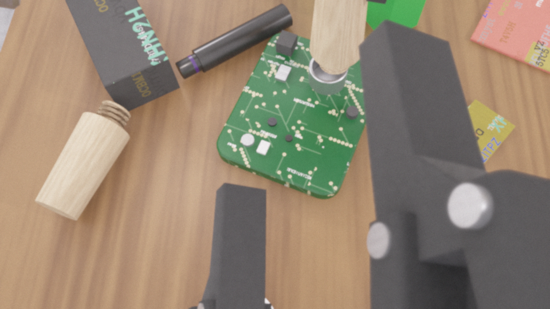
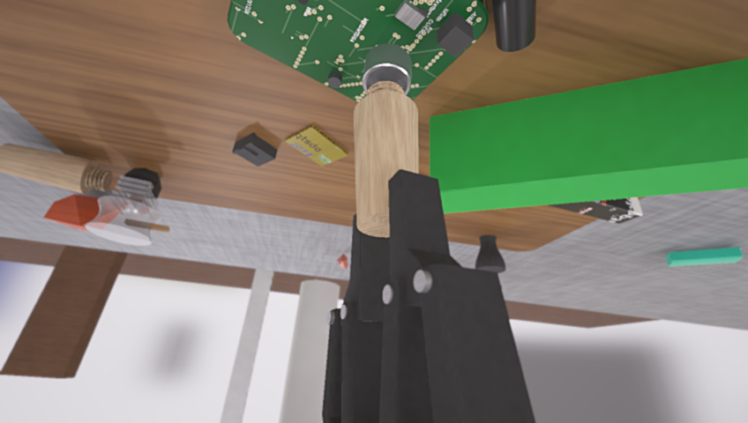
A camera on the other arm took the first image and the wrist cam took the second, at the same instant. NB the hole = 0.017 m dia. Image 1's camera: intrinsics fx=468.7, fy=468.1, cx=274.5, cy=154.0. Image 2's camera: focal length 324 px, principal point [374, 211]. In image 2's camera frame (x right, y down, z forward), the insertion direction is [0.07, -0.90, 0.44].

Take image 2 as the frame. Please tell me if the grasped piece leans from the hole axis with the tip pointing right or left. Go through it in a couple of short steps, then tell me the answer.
Tip at [385, 95]
50 mm back along its center line: [387, 203]
If it were straight, that would be at [376, 203]
The difference has a component of 10.5 px right
At about 2.93 px/mm, that's 10.5 / 2.93 = 3.6 mm
Its tail end leans asin(3.6 / 50) = 4° that way, so its tip points left
=> Left
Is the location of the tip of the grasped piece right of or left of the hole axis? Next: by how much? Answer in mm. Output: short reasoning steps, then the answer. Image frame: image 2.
Tip at [385, 95], hole at [386, 85]
Gap along the axis ≈ 2.7 mm
Pushed straight in, it lands at [385, 90]
Its miss has a component of 0.5 px left
Scale that way ≈ 2.45 px/mm
Offset = 0.5 / 2.45 = 0.2 mm
=> 0.2 mm left
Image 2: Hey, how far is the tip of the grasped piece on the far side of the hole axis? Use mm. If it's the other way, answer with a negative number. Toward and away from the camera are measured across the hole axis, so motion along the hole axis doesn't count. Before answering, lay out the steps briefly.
Image 2: tip at [385, 95], hole at [386, 85]
Image 1: tip at [334, 62], hole at [328, 66]
Let g be the gap along the axis, d the offset away from image 2's camera, and s the offset to the right in image 2
s ≈ -0.2 mm
In image 2 it looks 3.8 mm out along the axis: 0.68 g + 0.74 d = 3.8
In image 1 it looks 2.7 mm across the axis (right is positive): 0.96 d - 0.28 s = 2.7
Solving: g = 2.6 mm, d = 2.8 mm
=> +2.8
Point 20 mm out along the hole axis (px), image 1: [331, 41]
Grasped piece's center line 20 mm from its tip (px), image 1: [337, 35]
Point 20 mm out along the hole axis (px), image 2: [383, 123]
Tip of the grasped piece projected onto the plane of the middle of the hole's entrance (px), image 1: [334, 65]
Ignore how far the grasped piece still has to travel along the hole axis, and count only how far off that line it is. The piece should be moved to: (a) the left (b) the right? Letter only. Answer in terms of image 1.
a
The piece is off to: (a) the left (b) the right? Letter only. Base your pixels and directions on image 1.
b
